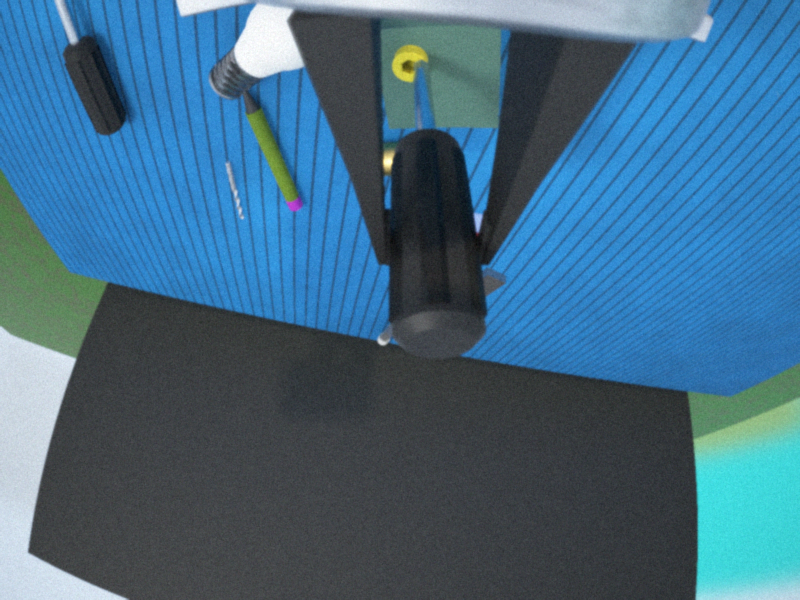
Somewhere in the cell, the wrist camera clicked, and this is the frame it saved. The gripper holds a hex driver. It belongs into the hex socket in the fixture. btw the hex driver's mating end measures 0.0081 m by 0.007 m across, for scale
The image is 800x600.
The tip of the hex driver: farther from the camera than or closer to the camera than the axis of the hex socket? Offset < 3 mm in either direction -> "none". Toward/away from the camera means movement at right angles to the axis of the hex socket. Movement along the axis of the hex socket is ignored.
closer
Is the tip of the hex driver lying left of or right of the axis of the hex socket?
right
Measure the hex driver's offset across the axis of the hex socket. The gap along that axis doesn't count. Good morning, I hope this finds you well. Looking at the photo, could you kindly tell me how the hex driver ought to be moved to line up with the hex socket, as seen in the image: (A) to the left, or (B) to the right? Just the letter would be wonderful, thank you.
A
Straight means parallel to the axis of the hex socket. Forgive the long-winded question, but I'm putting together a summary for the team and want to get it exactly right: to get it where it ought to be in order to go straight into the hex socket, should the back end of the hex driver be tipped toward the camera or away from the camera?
Away
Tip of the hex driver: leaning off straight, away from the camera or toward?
Away
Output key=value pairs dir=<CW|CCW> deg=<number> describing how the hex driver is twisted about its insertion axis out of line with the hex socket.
dir=CW deg=6.9
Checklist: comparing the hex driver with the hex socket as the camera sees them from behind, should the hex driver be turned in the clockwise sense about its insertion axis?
No
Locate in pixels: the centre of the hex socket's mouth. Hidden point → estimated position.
(409, 67)
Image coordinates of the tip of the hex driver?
(420, 65)
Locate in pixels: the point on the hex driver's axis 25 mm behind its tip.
(422, 89)
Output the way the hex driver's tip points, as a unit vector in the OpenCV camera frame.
[0.00, -0.86, 0.52]
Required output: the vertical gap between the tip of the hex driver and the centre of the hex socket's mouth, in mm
4.0
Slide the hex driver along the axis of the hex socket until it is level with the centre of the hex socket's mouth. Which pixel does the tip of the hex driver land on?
(421, 62)
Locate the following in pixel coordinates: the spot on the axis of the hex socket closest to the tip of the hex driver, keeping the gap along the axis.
(408, 71)
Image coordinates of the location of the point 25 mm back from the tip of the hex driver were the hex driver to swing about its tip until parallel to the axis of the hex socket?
(416, 90)
